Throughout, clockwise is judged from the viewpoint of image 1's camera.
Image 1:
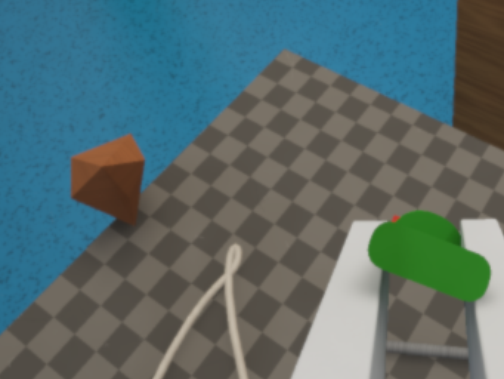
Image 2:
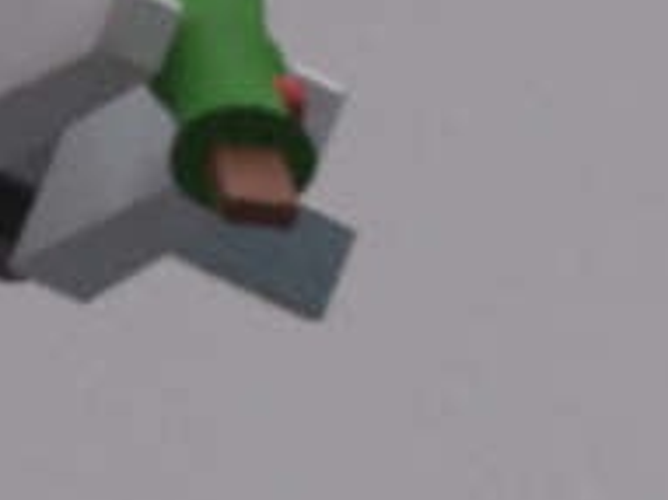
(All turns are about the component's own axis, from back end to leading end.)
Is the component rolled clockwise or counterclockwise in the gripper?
Clockwise
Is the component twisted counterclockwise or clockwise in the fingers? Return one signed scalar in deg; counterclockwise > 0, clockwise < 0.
-21
